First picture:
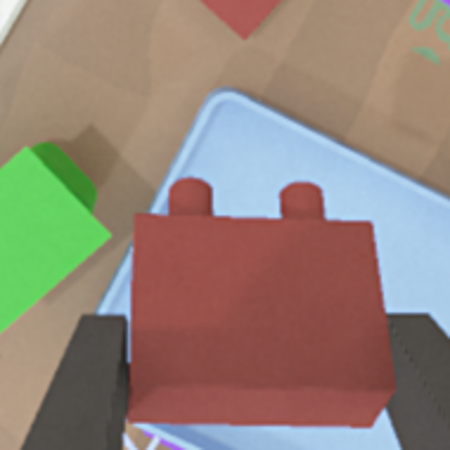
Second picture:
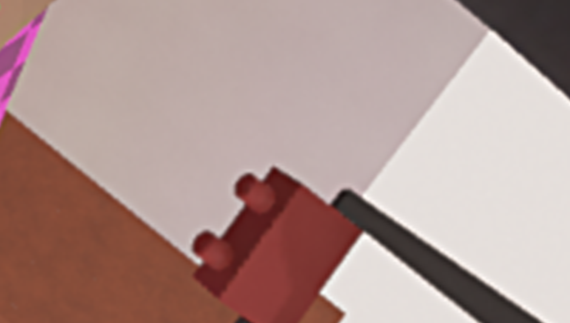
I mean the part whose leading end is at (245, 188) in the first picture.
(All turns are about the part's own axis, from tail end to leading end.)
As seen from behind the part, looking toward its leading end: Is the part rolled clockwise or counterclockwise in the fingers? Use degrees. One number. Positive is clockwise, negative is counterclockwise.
4
